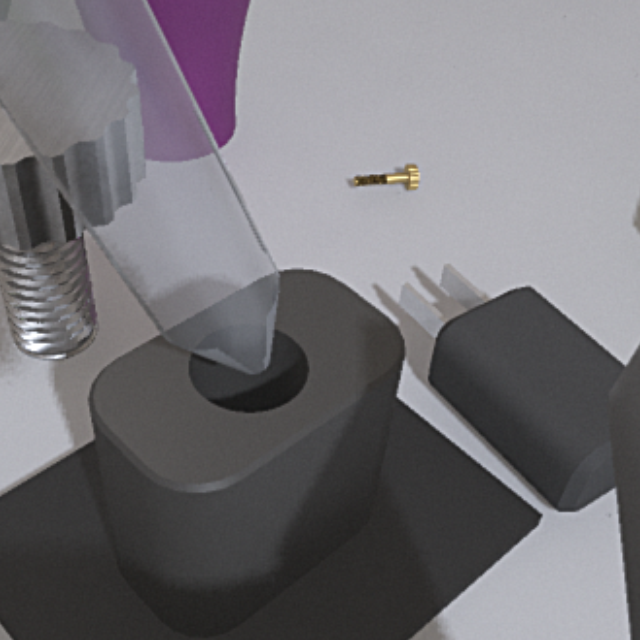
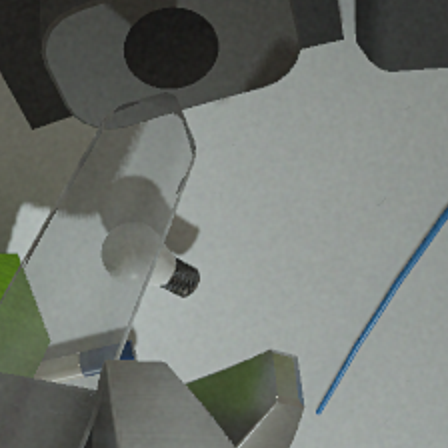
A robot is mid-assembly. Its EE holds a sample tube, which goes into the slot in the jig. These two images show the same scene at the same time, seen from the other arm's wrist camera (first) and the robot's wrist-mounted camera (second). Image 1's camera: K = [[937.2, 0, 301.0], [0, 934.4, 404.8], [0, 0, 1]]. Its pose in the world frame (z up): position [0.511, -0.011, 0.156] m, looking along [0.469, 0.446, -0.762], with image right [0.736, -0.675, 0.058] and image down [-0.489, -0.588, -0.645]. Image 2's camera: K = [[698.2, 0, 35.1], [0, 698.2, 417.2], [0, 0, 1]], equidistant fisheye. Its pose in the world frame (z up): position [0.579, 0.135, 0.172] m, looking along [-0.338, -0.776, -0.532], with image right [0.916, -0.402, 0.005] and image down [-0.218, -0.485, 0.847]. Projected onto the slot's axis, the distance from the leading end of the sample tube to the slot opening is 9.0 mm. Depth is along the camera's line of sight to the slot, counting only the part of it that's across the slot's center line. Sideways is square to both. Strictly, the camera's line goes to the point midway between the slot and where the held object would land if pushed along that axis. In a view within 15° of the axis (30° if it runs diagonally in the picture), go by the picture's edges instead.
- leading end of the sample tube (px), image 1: x=255, y=361
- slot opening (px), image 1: x=248, y=366
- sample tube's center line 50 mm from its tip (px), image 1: x=96, y=93
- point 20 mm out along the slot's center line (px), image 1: x=251, y=271
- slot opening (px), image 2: x=171, y=49
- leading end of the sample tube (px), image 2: x=167, y=102
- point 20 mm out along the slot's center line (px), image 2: x=188, y=101
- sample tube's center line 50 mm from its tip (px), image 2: x=86, y=271
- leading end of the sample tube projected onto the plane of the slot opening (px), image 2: x=161, y=79
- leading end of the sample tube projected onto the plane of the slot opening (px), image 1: x=254, y=401
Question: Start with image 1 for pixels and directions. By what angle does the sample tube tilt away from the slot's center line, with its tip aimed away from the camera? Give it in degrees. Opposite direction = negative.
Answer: 7
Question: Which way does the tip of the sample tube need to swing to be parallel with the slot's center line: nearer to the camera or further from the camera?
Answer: nearer
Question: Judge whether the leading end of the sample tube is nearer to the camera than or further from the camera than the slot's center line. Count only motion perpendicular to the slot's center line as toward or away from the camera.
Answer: nearer
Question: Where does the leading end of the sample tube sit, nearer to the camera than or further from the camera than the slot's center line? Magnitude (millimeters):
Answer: nearer, 7.3 mm
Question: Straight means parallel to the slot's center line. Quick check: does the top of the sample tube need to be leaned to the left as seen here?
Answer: No.
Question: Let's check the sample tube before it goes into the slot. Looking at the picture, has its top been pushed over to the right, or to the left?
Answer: Left
